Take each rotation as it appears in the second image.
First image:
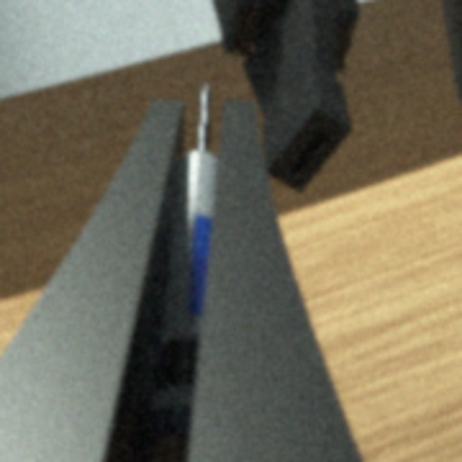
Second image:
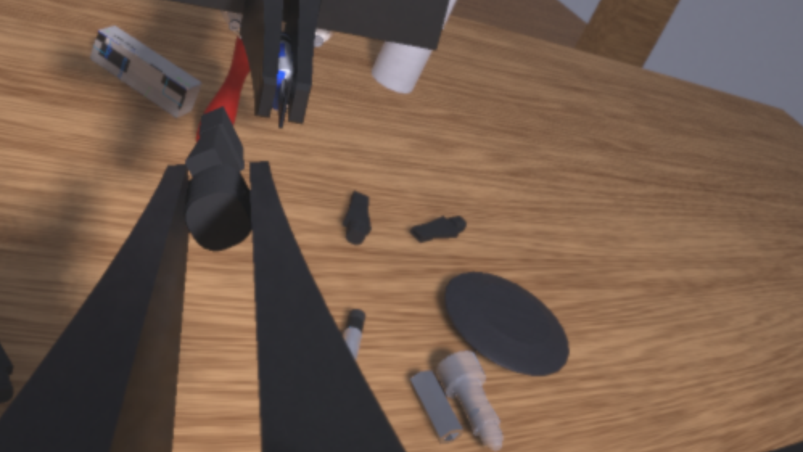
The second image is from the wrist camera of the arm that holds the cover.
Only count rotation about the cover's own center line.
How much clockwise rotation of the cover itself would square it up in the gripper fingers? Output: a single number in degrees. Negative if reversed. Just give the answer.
21.8

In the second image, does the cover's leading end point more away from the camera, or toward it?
Away

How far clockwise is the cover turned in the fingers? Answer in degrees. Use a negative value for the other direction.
-21.8
